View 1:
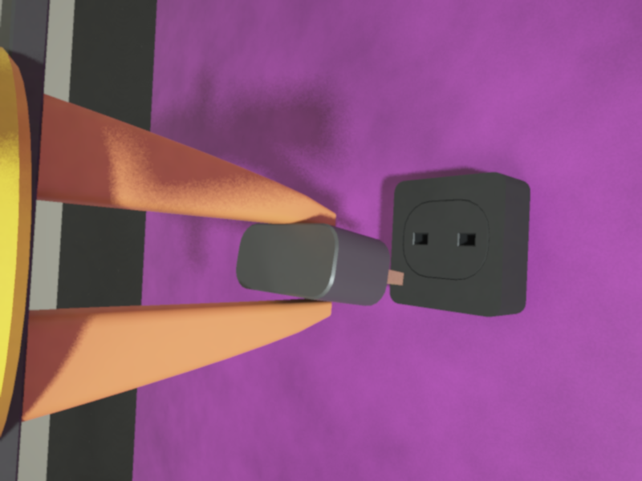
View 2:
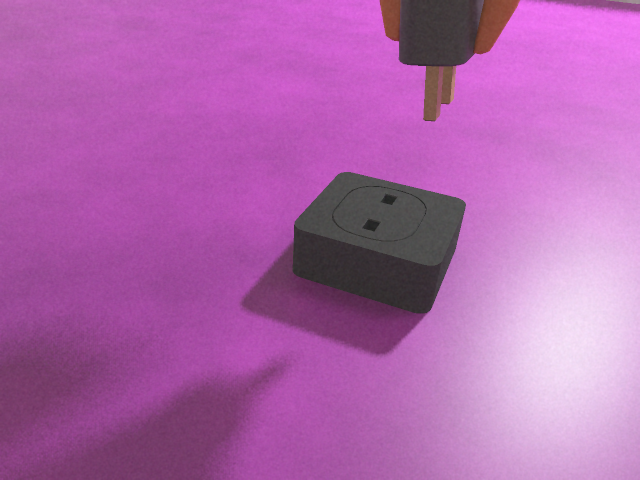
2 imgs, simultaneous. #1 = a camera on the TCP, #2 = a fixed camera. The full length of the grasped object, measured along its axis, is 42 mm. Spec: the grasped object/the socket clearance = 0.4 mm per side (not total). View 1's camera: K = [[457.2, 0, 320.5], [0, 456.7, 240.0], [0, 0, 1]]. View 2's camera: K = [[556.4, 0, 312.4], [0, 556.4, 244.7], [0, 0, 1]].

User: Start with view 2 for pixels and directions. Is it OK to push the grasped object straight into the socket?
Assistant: No. Tilt the grasped object's tail end 6° right and 5° towards the camera, pivoting on its leading end. Move the grasped object 15.1 mm left and 3.3 mm away from the camera. Then guide it straight in.
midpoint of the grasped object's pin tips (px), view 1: (369, 276)
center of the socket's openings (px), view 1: (442, 239)
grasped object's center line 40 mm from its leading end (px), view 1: (285, 258)
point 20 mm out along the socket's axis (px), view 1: (413, 236)
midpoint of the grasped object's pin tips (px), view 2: (439, 110)
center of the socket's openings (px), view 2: (380, 211)
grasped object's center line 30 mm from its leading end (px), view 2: (445, 14)
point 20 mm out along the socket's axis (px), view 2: (386, 164)
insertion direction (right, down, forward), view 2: [-0.05, 0.83, 0.56]
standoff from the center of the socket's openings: 44.0 mm
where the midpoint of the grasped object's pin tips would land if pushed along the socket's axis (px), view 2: (418, 221)
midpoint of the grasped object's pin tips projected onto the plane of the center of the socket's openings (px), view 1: (440, 276)

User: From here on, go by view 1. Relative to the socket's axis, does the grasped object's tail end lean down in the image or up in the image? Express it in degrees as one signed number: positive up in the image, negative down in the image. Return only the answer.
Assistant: 7

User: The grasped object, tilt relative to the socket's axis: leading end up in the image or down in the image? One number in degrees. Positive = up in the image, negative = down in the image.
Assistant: -7

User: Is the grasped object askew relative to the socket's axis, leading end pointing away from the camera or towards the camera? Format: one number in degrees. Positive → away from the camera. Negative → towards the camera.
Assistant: 3

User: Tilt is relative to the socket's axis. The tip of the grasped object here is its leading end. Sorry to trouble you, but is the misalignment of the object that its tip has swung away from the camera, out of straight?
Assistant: Yes
